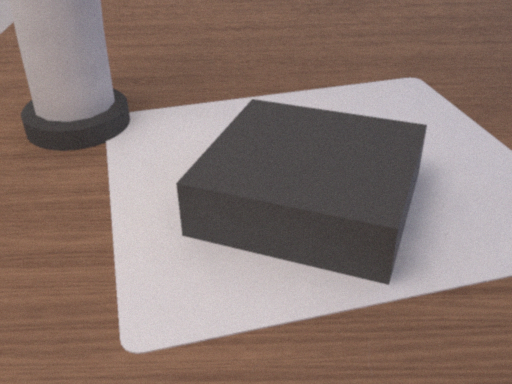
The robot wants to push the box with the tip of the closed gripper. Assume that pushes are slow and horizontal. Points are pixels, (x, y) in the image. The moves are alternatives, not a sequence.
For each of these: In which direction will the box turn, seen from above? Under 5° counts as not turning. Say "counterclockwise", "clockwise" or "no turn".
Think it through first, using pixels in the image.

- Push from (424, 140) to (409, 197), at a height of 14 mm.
Center of mass: (310, 177)
Looking along the push, its line passes 66 mm left of the center of mass.
Pushing on the left turns it clockwise.
Answer: clockwise

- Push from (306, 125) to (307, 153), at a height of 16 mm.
Center of mass: (310, 177)
Looking along the push, its line passes 1 mm right of the center of mass.
That leaves almost no lever to turn it.
Answer: no turn

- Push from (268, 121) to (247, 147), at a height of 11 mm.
Center of mass: (310, 177)
Looking along the push, its line passes 62 mm right of the center of mass.
Pushing on the right turns it counterclockwise.
Answer: counterclockwise

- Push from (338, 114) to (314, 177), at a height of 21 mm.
Center of mass: (310, 177)
Looking along the push, its line passes 2 mm left of the center of mass.
That leaves almost no lever to turn it.
Answer: no turn

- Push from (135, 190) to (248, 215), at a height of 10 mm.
Center of mass: (310, 177)
Looking along the push, its line passes 41 mm right of the center of mass.
Pushing on the right turns it counterclockwise.
Answer: counterclockwise

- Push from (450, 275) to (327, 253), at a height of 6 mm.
Center of mass: (310, 177)
Looking along the push, its line passes 58 mm left of the center of mass.
Pushing on the left turns it clockwise.
Answer: clockwise
